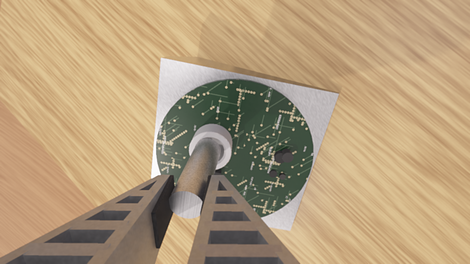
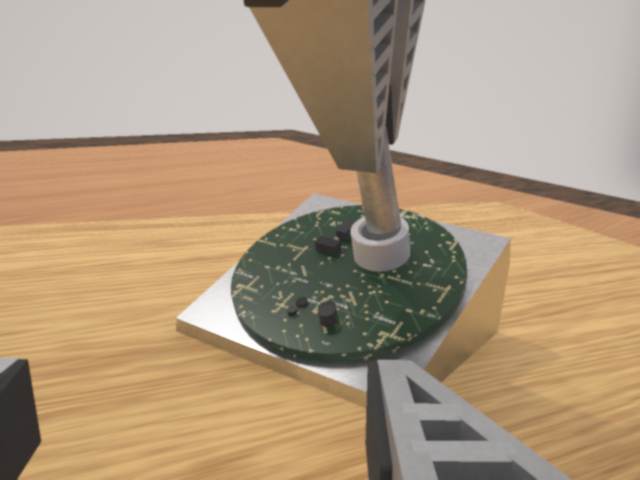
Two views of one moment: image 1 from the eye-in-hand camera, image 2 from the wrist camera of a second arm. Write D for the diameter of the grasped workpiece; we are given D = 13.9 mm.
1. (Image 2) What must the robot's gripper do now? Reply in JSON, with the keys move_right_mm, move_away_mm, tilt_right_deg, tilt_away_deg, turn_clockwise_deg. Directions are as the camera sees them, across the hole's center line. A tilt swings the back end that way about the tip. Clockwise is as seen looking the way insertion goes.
{"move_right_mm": -1.9, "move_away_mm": -0.3, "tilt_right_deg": 4, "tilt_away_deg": -6, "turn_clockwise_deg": 0}
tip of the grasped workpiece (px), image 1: (208, 149)
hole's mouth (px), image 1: (210, 151)
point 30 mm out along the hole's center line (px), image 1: (201, 182)
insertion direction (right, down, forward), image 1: [0.03, -0.36, 0.93]
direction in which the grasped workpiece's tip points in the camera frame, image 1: [0.11, -0.45, 0.88]
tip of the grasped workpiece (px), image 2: (383, 225)
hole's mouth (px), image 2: (379, 228)
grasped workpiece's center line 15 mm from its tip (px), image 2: (378, 191)
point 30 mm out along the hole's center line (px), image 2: (372, 162)
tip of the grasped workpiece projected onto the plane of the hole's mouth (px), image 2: (384, 227)
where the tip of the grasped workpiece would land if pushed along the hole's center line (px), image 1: (208, 148)
